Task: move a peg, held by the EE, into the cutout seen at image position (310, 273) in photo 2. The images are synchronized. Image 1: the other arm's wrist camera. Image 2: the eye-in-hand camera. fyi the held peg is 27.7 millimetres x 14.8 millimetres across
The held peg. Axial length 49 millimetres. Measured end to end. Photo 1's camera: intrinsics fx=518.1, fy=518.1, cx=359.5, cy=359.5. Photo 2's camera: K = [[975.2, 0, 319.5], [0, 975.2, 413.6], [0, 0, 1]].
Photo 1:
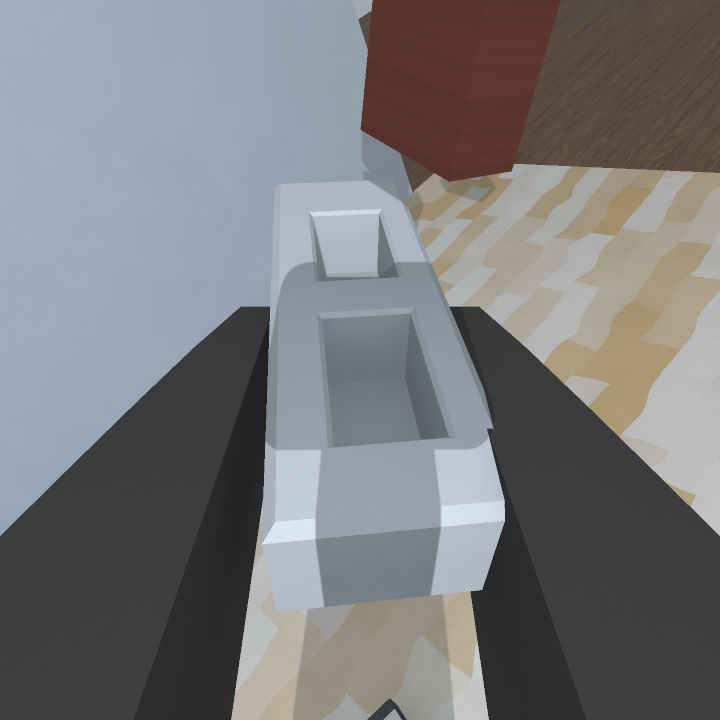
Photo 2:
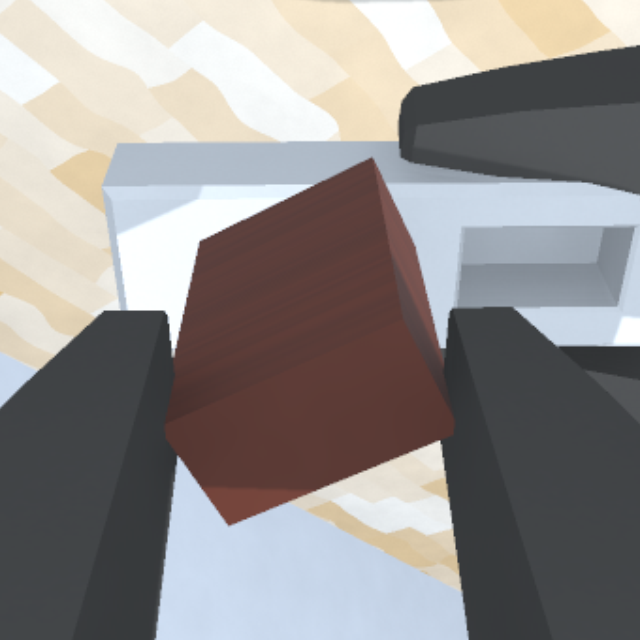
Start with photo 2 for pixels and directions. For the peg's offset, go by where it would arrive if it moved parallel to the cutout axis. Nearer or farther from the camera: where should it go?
farther
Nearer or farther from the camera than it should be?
nearer
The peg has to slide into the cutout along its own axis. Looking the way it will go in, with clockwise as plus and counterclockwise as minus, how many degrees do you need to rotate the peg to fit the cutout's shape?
+26°
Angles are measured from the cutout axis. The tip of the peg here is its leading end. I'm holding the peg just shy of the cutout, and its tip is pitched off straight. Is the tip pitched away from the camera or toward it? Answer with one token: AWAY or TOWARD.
AWAY
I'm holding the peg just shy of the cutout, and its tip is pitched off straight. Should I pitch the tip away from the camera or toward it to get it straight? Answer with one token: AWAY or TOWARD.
TOWARD
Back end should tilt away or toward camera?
away
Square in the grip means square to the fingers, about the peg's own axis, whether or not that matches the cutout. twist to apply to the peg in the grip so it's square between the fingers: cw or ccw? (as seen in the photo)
cw
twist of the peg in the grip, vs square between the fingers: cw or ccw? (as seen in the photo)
ccw
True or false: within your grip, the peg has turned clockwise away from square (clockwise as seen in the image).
False
